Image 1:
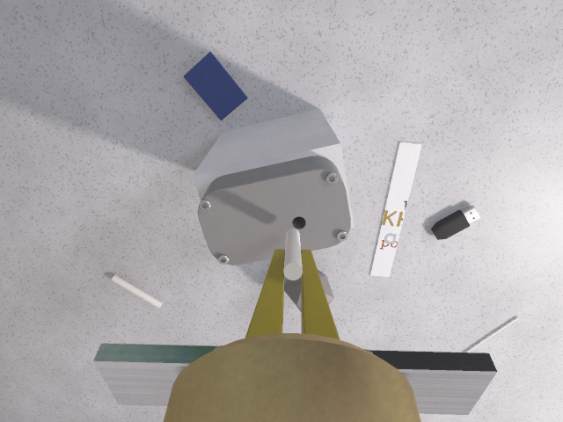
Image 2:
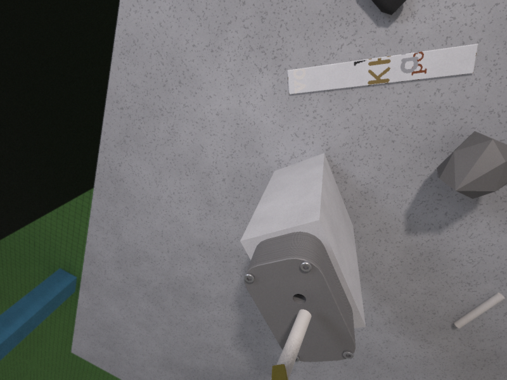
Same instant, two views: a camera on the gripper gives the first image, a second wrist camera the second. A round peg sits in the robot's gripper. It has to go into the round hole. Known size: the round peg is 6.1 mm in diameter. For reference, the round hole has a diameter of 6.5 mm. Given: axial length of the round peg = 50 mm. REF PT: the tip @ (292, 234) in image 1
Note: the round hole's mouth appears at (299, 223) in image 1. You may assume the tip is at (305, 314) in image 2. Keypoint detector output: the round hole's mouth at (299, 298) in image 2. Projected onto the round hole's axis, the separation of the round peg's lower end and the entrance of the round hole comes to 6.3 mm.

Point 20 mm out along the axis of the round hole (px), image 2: (294, 334)
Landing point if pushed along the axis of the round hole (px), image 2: (306, 303)
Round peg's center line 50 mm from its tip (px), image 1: (293, 271)
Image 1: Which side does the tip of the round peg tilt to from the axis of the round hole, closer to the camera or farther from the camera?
Farther
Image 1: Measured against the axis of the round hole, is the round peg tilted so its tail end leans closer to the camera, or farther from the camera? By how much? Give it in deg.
Closer, 13.7 degrees
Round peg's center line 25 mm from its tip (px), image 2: (285, 363)
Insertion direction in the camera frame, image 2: [0.25, -0.43, 0.87]
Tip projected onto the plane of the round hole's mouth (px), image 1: (292, 228)
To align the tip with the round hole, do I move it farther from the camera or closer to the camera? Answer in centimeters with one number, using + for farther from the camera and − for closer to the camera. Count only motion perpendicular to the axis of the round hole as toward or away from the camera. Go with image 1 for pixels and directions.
-0.3
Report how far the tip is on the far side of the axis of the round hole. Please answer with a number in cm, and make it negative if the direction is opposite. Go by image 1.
0.3
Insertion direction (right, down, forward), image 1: [0.00, -0.40, 0.91]
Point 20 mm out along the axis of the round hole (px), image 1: (300, 243)
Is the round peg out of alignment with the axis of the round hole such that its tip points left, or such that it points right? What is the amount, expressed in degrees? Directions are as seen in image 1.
Right, 0.4 degrees
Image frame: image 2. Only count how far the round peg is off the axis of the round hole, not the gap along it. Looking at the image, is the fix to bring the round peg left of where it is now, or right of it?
The fix is to bring it left.
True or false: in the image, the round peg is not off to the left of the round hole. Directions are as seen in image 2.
True
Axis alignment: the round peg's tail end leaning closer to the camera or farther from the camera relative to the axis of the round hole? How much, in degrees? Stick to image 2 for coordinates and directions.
Farther, 4.7 degrees
